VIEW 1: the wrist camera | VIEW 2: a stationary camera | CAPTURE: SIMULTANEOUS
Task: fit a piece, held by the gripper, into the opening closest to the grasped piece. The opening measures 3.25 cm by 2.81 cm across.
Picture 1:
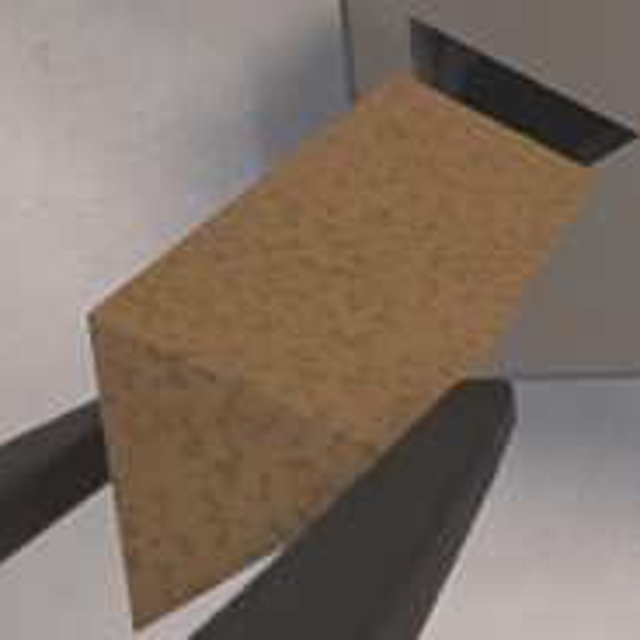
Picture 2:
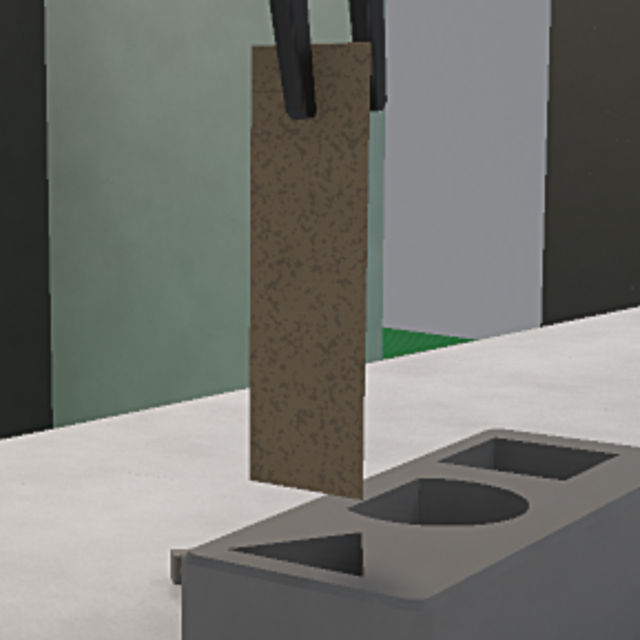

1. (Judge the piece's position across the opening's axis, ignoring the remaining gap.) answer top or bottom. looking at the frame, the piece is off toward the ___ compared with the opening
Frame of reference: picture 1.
bottom
